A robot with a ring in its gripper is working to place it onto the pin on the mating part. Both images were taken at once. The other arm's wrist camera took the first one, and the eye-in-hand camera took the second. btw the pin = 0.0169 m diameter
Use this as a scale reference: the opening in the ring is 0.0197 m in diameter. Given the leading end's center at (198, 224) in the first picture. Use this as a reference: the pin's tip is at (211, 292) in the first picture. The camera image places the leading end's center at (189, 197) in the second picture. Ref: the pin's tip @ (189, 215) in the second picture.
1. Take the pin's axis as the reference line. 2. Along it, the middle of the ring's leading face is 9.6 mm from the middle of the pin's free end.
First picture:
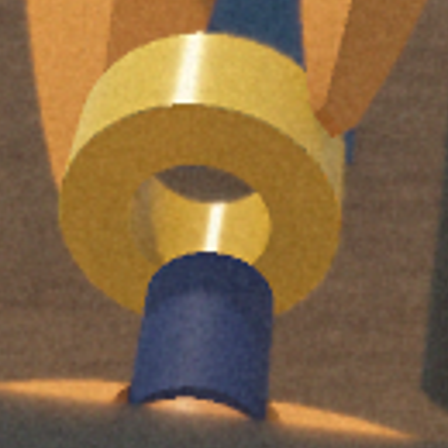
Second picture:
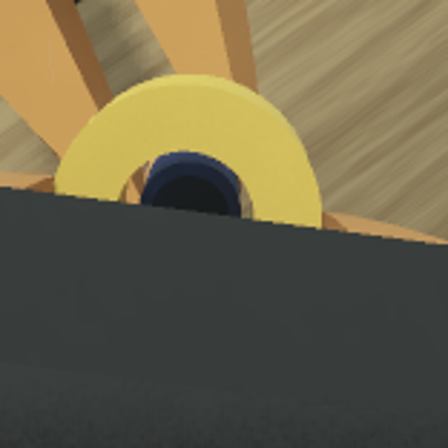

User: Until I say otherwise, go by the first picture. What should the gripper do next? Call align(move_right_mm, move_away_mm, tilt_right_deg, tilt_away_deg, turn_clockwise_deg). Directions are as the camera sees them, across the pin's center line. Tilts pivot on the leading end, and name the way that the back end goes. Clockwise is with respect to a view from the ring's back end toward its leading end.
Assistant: align(2.9, 3.5, -1, 0, 0)
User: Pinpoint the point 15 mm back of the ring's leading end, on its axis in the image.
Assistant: (209, 160)
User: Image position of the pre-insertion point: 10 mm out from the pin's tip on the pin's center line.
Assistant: (216, 245)
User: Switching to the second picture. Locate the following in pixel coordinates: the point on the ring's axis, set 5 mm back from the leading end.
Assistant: (188, 203)
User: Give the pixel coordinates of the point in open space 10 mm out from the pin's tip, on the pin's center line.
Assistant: (187, 227)
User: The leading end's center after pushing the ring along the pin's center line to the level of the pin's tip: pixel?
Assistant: (191, 187)
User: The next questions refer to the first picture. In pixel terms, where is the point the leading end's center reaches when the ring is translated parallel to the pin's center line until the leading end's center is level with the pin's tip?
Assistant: (192, 269)
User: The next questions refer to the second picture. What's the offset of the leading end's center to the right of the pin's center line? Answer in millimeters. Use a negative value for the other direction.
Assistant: 0
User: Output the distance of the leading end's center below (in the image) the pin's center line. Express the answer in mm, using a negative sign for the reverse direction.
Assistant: -5
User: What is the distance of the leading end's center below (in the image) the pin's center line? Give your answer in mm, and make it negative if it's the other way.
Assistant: -5
